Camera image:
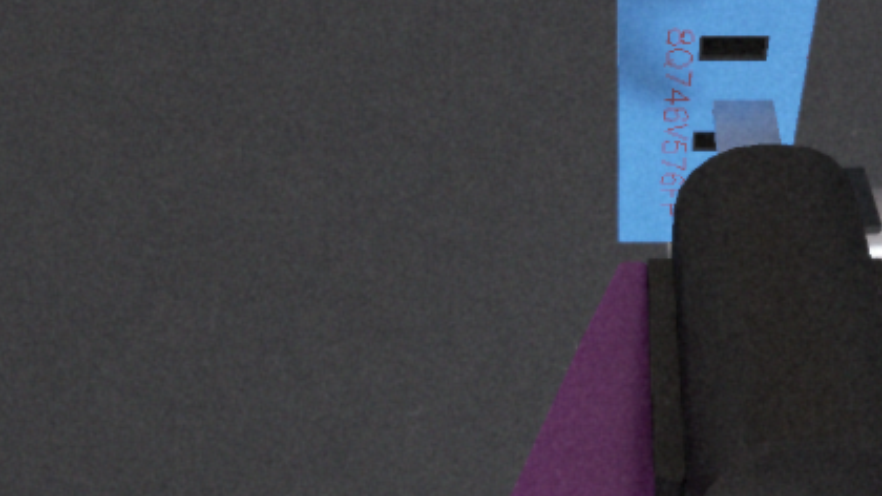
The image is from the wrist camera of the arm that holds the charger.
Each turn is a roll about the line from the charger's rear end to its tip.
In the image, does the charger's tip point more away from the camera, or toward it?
away
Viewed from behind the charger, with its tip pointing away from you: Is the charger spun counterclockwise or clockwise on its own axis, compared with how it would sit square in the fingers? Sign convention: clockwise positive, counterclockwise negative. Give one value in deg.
0
